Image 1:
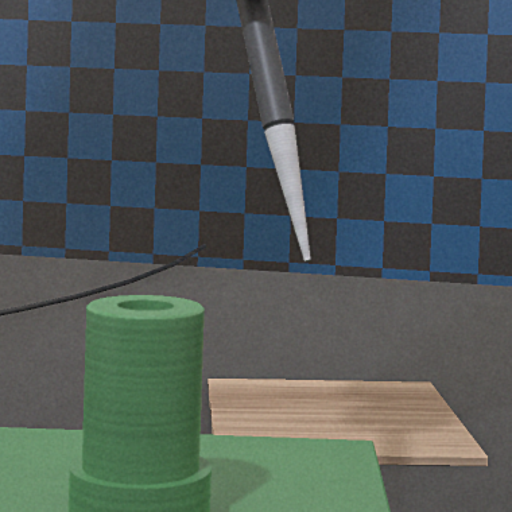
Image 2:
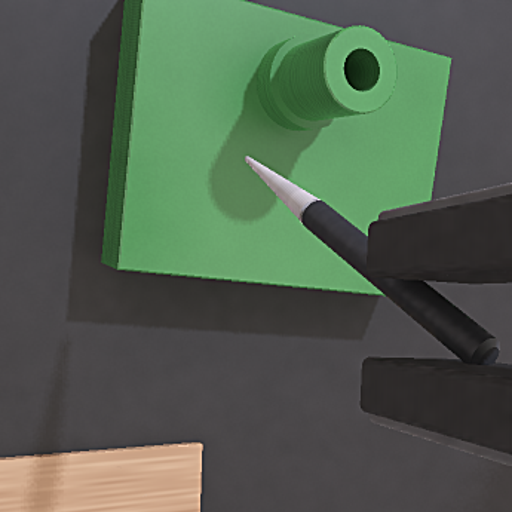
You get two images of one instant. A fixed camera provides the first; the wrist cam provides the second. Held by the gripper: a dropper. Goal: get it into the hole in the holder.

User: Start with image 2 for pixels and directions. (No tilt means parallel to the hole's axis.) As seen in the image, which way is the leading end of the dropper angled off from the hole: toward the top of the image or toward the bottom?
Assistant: top

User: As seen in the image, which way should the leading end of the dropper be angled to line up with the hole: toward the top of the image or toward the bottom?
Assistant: bottom

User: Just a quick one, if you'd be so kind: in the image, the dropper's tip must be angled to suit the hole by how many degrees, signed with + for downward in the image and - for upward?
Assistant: +26°

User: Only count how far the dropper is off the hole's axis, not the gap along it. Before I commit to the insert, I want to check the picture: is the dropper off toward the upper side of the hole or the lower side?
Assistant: It's off toward the lower side in the picture.

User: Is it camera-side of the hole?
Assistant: Yes.

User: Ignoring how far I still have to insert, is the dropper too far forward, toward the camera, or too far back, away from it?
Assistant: It's too far forward.

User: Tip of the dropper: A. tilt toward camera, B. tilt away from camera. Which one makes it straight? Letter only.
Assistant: B
